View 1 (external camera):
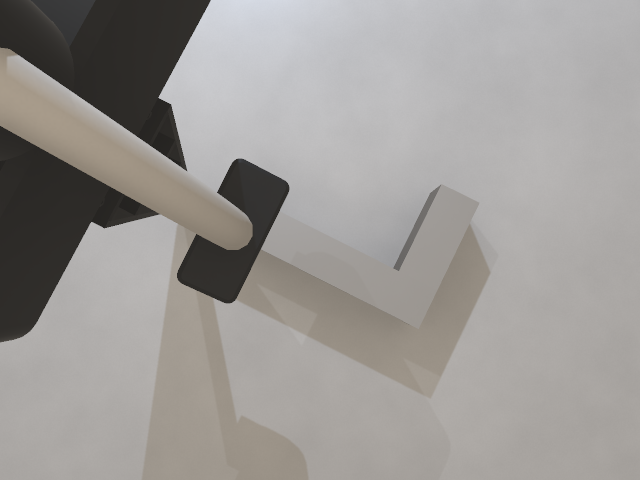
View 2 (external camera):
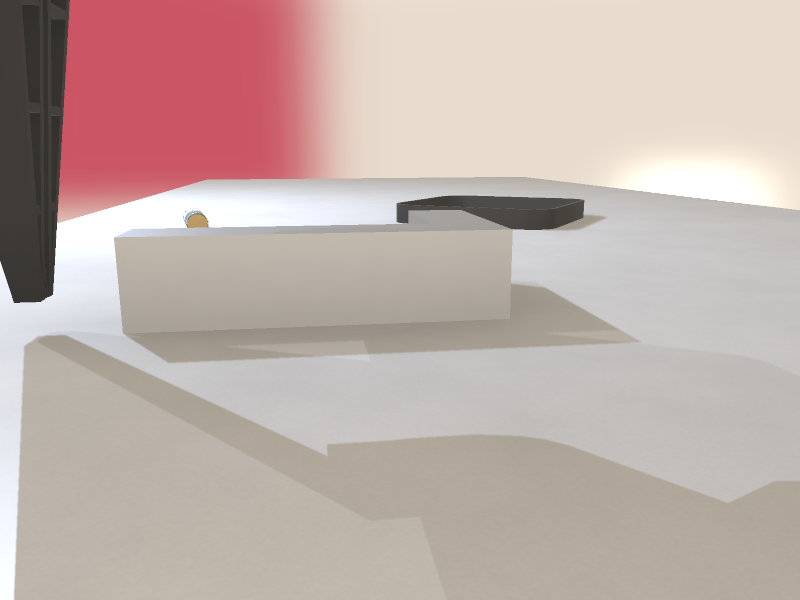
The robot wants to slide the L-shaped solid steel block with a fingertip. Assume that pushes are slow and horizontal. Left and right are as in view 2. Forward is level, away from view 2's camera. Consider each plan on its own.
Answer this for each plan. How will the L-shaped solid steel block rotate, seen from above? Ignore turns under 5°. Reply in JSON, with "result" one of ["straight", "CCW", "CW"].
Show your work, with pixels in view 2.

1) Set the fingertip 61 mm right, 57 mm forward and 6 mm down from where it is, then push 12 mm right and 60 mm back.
Center of mass: (363, 267)
Path: (267, 280) to (269, 317)
Looking along the push, its line passes 33 mm right of the center of mass.
Pushing on the right turns it counterclockwise.
Answer: {"result": "CCW"}

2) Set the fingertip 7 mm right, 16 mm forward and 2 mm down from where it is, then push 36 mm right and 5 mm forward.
Center of mass: (363, 267)
Path: (80, 293) to (191, 289)
Looking along the push, its line passes 1 mm right of the center of mass.
That leaves almost no lever to turn it.
Answer: {"result": "straight"}

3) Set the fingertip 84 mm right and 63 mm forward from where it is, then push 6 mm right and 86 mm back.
Center of mass: (363, 267)
Path: (327, 265) to (315, 317)
Looking along the push, its line passes 14 mm right of the center of mass.
Pushing on the right turns it counterclockwise.
Answer: {"result": "CCW"}

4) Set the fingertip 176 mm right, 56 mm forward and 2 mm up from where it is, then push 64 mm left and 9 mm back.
Center of mass: (363, 267)
Path: (560, 262) to (397, 266)
Looking along the push, its line passes 15 mm right of the center of mass.
Pushing on the right turns it counterclockwise.
Answer: {"result": "CCW"}

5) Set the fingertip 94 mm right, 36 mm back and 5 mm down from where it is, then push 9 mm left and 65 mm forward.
Center of mass: (363, 267)
Path: (327, 346) to (321, 294)
Looking along the push, its line passes 15 mm left of the center of mass.
Pushing on the left turns it clockwise.
Answer: {"result": "CW"}

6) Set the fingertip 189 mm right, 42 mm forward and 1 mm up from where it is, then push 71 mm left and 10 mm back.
Center of mass: (363, 267)
Path: (606, 269) to (413, 275)
Looking along the push, its line passes 1 mm left of the center of mass.
That leaves almost no lever to turn it.
Answer: {"result": "straight"}
